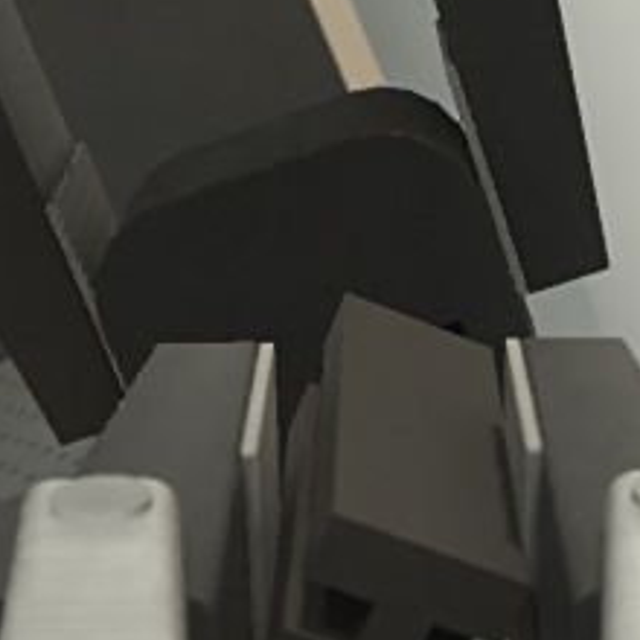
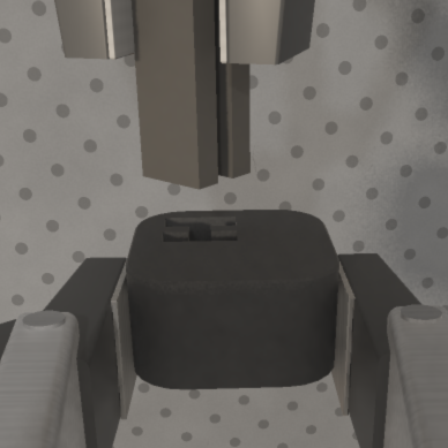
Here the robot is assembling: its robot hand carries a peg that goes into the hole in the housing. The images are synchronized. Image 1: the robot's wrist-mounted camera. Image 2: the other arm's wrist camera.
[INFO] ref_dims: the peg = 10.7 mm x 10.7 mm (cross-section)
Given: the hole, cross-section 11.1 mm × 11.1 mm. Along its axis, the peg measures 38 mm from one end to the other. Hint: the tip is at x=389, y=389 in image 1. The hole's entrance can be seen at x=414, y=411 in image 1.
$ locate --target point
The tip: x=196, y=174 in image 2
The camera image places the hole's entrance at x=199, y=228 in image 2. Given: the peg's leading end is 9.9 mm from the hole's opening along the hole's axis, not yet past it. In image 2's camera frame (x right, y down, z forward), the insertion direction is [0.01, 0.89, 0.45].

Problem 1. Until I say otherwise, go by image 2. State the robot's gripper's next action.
Roll the peg 42° counterclockwise, as seen from its rear end. Move the peg 6 mm away from the camera. Then guide it straight in.
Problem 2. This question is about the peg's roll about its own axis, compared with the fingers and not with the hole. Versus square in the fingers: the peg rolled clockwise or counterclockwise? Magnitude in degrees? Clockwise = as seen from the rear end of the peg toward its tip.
clockwise, 23°
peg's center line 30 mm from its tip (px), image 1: x=392, y=575
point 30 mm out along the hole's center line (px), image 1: x=422, y=584
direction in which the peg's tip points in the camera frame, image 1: [0.00, -0.39, 0.92]
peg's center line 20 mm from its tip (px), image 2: x=191, y=21
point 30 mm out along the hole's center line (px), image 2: x=192, y=17
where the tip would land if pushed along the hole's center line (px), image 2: x=199, y=241
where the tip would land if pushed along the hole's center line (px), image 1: x=388, y=344
